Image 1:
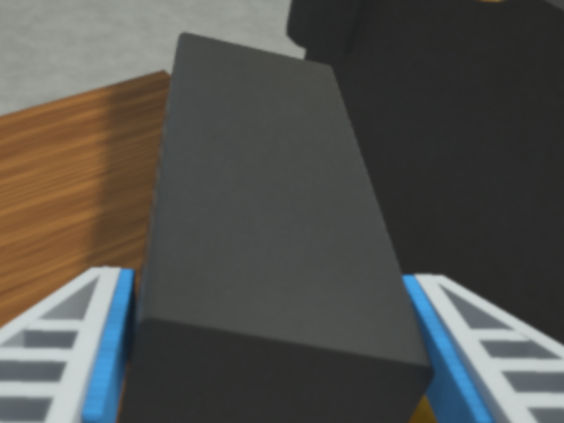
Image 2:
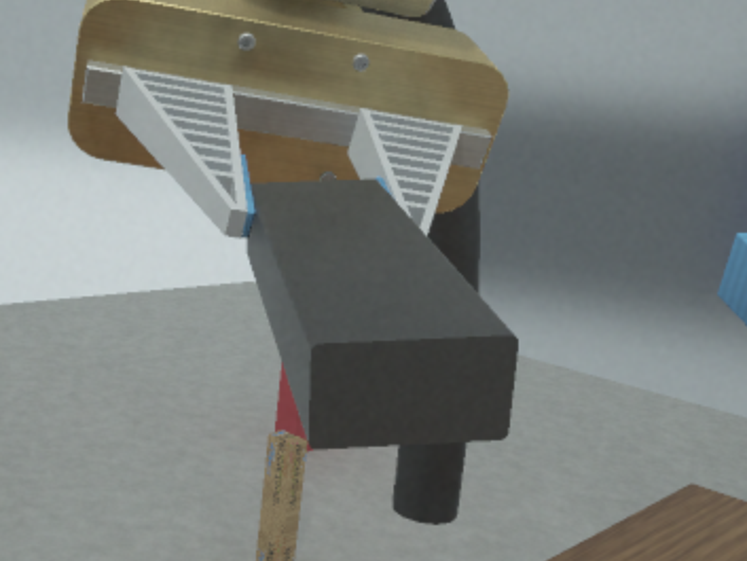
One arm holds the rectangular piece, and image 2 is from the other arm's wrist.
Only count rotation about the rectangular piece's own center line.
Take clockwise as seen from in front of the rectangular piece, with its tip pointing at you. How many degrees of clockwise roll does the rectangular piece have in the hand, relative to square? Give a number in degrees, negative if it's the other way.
-11
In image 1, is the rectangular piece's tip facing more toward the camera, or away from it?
away
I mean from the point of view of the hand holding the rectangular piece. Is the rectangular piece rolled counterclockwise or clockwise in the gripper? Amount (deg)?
11° clockwise
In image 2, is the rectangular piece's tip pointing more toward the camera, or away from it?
toward
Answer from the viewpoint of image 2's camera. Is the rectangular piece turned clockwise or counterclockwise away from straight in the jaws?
counterclockwise
